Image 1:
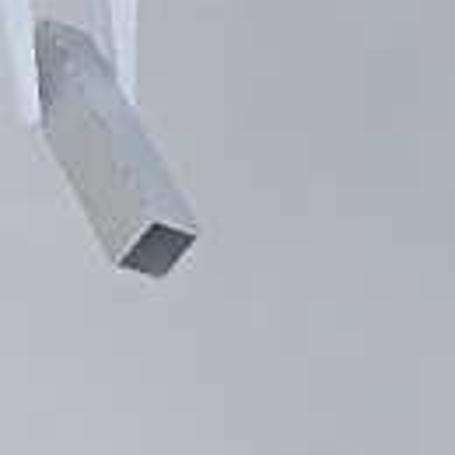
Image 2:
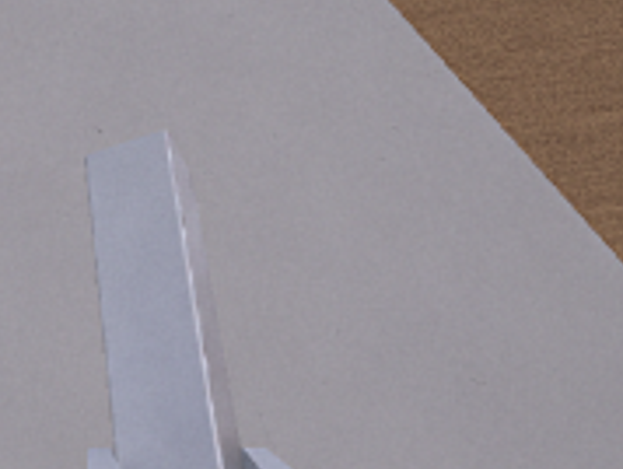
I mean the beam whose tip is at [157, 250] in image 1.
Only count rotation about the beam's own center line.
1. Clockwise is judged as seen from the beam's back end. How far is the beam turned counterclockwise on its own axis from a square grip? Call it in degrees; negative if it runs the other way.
28

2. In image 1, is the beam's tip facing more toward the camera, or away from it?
Toward
